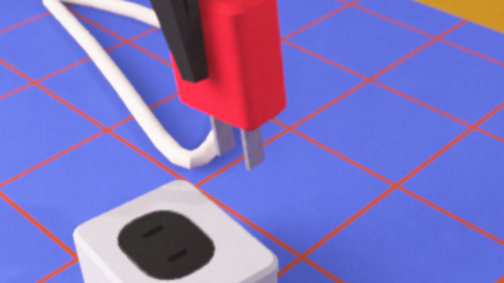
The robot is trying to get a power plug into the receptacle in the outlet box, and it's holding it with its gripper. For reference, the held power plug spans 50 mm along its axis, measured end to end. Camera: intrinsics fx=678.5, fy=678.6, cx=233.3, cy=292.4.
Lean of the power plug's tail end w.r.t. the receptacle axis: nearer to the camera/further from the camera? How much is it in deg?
3° further

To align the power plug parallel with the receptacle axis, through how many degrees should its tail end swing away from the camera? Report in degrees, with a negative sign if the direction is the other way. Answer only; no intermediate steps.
-3

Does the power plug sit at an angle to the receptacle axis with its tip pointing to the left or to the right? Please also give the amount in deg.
7° right

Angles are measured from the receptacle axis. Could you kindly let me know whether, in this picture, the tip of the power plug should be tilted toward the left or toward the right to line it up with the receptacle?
The tip should be tilted toward the left.

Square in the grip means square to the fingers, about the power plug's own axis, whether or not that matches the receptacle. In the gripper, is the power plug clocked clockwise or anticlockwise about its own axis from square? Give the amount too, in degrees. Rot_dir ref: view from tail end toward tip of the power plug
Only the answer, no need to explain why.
2° anticlockwise

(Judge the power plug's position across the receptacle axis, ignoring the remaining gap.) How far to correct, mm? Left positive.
23.1 mm

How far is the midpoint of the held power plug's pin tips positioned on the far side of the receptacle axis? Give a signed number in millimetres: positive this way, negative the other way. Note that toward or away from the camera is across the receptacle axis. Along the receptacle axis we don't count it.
21.1

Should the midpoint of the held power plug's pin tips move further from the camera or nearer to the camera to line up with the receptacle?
Nearer

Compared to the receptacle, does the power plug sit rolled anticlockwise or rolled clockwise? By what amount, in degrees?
6° anticlockwise

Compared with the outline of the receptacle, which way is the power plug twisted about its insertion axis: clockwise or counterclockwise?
It's twisted counterclockwise.

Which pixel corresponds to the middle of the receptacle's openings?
(165, 243)

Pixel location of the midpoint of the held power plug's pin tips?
(240, 158)

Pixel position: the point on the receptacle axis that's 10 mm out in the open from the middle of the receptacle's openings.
(162, 216)

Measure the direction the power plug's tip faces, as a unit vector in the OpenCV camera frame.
[0.14, 0.70, 0.70]

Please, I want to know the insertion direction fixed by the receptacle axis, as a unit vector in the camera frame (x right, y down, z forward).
[0.01, 0.68, 0.74]

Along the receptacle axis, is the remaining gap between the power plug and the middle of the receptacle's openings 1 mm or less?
No

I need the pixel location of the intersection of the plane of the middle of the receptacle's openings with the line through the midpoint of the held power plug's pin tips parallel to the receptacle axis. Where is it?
(240, 192)

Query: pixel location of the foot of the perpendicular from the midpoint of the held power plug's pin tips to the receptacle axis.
(161, 208)

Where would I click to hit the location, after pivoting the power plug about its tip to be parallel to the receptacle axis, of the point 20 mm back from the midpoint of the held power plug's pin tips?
(240, 97)

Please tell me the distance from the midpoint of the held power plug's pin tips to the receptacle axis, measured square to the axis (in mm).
31.3
